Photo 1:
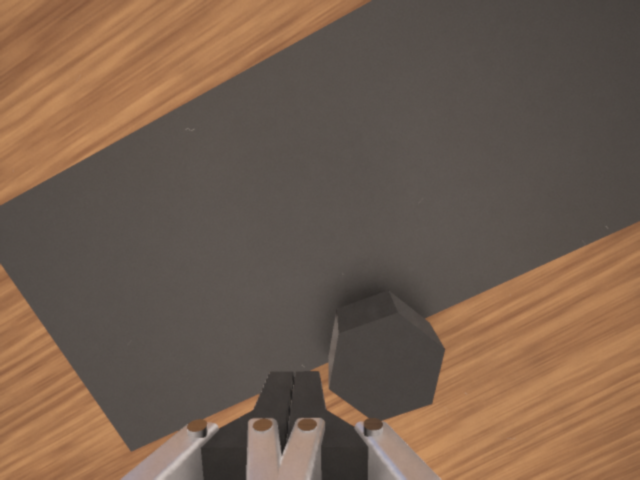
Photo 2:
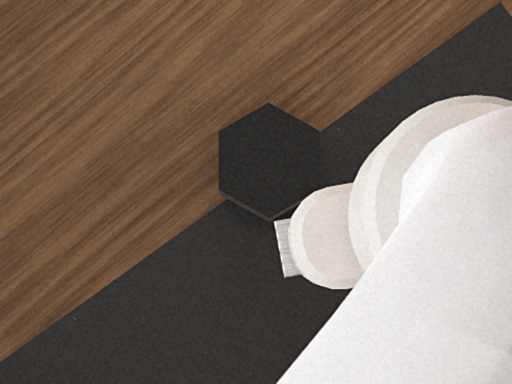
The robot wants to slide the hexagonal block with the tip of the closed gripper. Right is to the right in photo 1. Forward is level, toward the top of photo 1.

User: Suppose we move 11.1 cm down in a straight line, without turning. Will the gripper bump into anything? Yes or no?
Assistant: No
